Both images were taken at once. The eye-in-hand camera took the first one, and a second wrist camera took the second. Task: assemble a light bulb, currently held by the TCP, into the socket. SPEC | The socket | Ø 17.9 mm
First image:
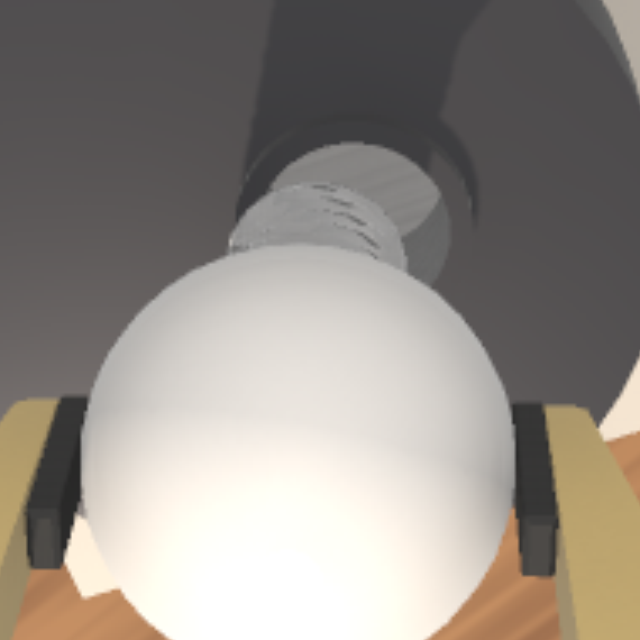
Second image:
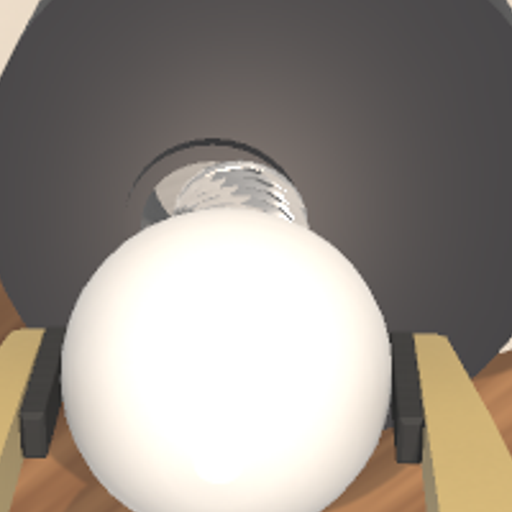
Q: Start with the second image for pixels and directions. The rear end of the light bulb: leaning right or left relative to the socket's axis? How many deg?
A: 0°
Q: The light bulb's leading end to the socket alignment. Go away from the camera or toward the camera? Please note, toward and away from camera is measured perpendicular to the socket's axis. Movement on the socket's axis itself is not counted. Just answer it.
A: Away
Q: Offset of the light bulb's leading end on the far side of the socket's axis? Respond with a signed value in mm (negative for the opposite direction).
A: -2
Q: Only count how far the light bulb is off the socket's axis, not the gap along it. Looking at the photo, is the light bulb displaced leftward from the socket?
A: No
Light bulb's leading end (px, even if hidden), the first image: (316, 261)
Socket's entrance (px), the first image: (353, 233)
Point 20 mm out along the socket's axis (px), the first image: (348, 328)
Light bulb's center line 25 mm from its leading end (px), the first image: (305, 387)
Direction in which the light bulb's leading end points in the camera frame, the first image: [0.03, -0.44, 0.90]
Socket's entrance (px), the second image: (213, 229)
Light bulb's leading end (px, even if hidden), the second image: (240, 221)
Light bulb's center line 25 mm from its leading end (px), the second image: (231, 316)
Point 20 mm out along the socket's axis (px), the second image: (204, 303)
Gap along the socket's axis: 2 mm
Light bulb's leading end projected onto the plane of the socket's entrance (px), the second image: (241, 214)
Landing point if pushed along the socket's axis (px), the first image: (317, 252)
